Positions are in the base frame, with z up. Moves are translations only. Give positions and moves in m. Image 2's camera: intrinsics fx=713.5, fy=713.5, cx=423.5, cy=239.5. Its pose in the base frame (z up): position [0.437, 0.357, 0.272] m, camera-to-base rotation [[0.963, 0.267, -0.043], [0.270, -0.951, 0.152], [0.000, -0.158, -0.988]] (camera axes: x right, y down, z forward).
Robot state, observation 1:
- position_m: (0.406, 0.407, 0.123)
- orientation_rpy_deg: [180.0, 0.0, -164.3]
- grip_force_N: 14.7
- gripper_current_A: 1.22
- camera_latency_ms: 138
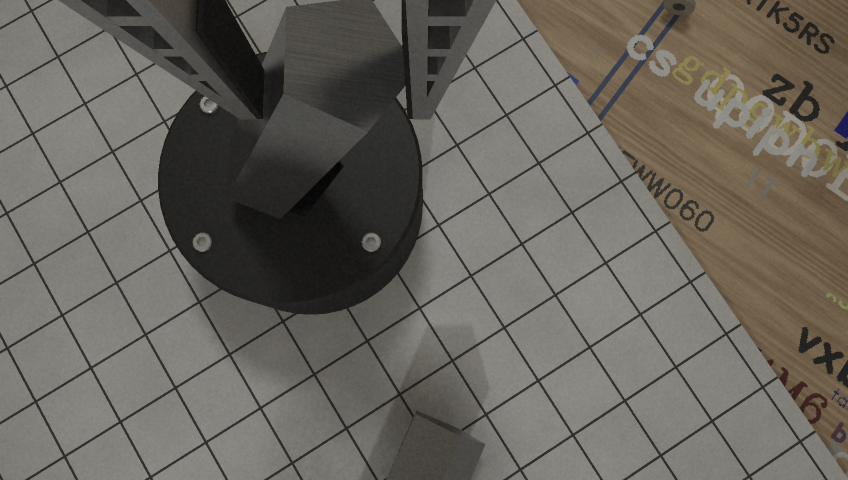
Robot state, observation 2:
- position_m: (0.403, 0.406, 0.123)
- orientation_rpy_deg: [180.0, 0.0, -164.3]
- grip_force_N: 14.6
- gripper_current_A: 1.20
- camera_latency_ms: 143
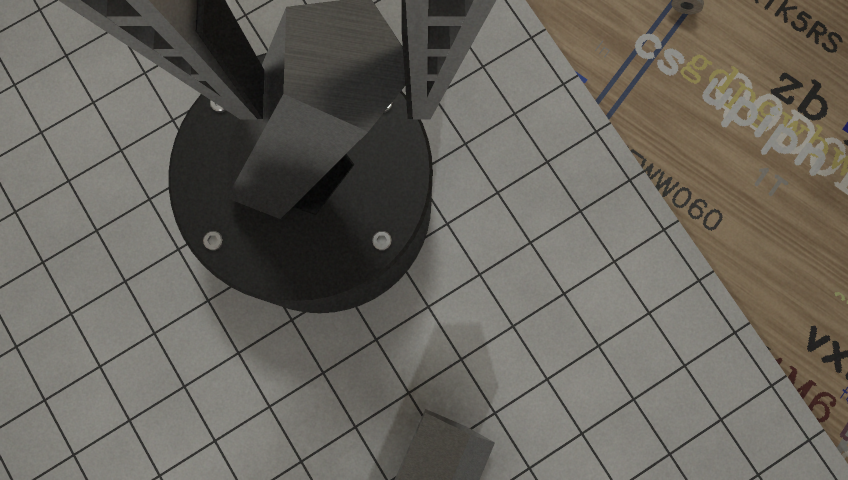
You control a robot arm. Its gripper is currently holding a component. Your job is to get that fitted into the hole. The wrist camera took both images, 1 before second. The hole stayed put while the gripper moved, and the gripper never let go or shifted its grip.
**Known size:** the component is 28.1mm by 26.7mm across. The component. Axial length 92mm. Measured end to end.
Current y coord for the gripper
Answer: 0.406
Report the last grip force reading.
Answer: 14.6 N
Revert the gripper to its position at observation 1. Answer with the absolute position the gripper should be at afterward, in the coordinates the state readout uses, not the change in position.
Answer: (0.406, 0.407, 0.123)
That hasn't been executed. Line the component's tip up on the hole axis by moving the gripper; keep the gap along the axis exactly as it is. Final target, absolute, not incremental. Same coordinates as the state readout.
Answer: (0.411, 0.413, 0.123)
